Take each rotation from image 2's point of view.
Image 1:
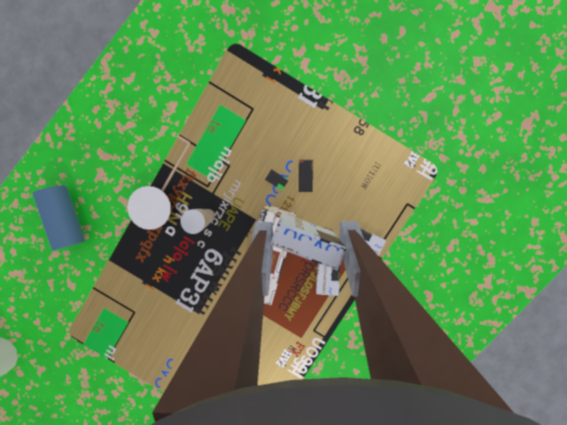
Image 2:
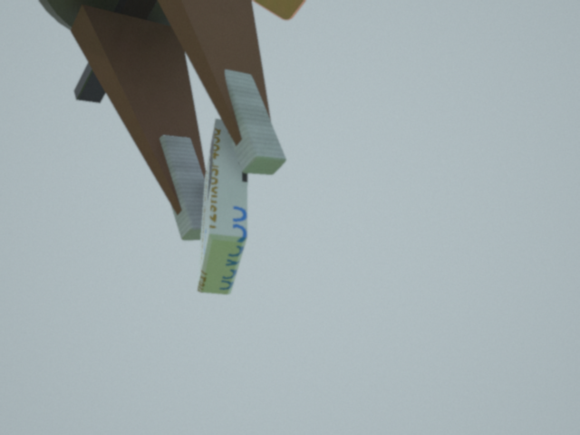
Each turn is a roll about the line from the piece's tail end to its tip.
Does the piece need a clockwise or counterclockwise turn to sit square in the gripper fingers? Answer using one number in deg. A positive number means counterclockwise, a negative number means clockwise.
-21
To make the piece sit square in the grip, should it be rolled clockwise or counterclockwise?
Clockwise
